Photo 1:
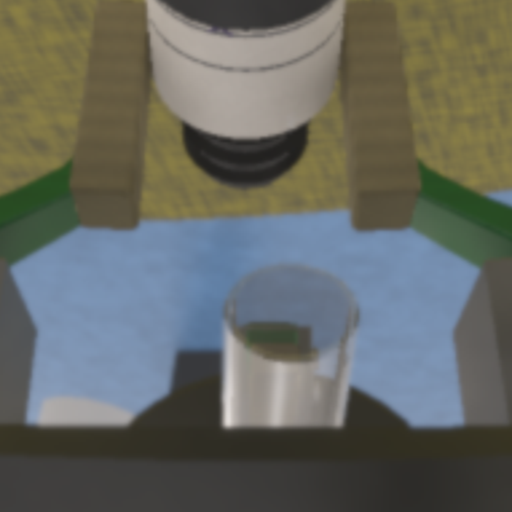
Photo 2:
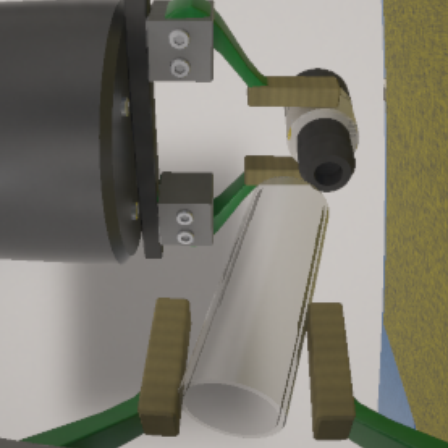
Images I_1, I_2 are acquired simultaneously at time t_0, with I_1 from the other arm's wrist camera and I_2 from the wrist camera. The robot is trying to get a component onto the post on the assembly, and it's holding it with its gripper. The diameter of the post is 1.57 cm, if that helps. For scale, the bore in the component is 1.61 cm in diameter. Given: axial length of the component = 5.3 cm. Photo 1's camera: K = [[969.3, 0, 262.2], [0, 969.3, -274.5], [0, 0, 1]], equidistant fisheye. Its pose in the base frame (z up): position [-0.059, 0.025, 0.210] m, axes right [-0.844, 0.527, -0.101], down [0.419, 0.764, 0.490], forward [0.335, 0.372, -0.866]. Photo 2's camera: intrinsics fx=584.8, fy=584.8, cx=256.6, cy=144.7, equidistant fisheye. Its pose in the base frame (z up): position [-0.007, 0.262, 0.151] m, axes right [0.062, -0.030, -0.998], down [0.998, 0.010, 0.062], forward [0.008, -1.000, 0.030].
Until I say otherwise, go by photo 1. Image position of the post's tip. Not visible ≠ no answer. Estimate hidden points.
(245, 150)
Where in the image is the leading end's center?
(291, 310)
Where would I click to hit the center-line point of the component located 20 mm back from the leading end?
(285, 388)
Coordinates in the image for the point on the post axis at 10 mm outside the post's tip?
(245, 193)
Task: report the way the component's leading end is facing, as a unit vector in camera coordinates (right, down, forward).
[0.03, -0.96, -0.29]
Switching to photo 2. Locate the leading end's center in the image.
(289, 208)
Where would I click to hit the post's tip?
(328, 174)
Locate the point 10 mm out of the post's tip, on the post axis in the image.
(332, 197)
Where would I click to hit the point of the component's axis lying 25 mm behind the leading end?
(266, 288)
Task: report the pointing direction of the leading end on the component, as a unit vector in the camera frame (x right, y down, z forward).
[0.22, -0.54, 0.81]
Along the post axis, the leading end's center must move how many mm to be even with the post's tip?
22.6 mm
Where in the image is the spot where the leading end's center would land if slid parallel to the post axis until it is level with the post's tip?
(286, 152)
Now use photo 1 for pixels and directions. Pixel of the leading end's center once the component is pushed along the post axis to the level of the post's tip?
(298, 227)
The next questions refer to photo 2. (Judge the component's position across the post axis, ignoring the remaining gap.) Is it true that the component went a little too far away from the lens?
No
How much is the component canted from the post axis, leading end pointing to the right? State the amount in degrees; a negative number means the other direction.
12
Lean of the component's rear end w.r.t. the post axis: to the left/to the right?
Left
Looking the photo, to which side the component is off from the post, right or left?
Left
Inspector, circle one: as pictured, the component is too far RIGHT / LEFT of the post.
Left
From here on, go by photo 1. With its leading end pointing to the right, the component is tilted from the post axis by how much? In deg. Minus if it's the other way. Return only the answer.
0
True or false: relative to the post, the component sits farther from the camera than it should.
False
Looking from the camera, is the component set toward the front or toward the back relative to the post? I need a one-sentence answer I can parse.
It is set toward the front.
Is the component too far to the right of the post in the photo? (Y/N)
Y
